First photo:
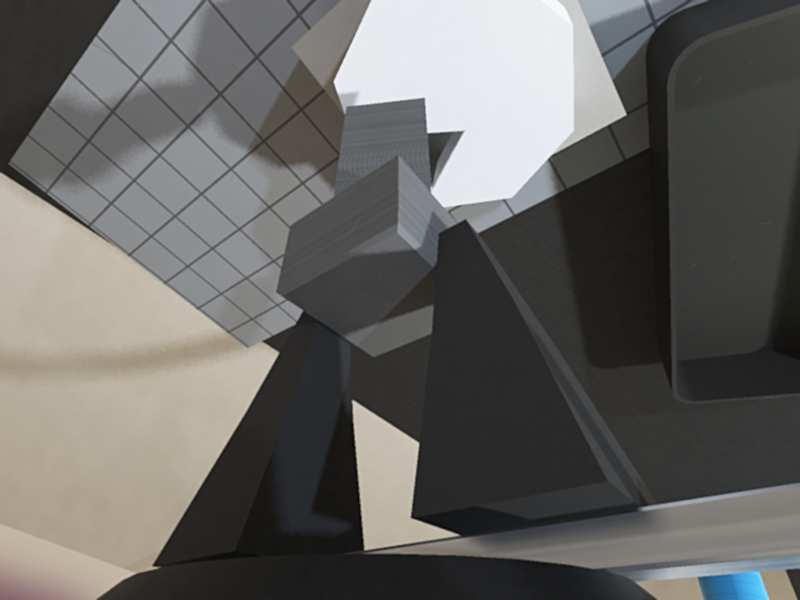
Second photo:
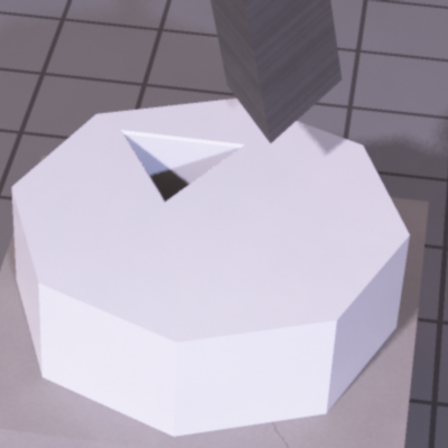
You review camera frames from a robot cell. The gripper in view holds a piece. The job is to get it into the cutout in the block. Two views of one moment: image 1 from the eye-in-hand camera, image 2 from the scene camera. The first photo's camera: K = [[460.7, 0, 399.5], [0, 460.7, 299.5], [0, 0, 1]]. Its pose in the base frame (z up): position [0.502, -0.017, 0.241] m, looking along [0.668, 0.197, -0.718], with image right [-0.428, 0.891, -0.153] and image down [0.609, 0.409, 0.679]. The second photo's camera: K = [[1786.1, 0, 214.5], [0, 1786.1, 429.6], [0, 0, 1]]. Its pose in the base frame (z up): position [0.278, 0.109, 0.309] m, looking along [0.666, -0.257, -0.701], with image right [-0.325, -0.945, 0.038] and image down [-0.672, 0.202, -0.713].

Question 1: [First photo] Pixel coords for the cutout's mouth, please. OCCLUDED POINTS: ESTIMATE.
(428, 153)

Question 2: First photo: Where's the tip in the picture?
(388, 121)

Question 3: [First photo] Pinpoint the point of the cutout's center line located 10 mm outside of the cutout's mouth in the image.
(425, 165)

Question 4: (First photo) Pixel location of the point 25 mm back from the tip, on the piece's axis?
(387, 167)

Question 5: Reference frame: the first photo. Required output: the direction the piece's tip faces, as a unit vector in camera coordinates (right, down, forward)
[0.00, -0.78, 0.62]

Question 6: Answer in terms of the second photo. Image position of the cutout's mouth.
(176, 158)

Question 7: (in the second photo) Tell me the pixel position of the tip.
(280, 107)

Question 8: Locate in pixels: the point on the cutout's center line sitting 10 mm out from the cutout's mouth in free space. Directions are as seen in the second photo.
(177, 120)

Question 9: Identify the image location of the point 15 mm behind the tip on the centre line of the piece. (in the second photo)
(270, 46)

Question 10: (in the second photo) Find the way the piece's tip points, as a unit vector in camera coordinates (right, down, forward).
[0.17, 0.70, 0.70]

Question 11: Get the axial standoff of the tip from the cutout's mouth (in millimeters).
17.3

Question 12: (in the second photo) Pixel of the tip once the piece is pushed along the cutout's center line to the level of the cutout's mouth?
(275, 174)

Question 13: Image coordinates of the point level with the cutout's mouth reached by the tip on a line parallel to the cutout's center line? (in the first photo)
(397, 101)

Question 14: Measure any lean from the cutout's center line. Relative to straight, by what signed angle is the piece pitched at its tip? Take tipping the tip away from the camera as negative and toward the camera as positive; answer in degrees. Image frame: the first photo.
+5°

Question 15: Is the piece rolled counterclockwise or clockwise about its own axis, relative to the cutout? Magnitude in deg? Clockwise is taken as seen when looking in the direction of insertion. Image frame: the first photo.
1 degree clockwise

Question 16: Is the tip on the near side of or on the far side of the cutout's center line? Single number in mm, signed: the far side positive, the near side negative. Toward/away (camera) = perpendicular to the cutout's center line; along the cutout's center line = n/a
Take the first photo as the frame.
-14.2

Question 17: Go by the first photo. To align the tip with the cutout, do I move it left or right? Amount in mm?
16.7 mm right

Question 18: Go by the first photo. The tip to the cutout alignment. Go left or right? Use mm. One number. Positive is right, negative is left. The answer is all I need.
16.7

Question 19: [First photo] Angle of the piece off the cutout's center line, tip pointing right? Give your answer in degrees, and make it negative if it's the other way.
-11

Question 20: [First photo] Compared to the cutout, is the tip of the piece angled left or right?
Left.

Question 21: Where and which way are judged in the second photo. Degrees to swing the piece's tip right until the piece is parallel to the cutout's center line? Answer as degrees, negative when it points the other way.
-12

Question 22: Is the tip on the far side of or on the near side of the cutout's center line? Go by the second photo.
Near side

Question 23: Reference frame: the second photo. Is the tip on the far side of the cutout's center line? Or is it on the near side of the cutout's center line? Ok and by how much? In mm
3.8 mm to the near side
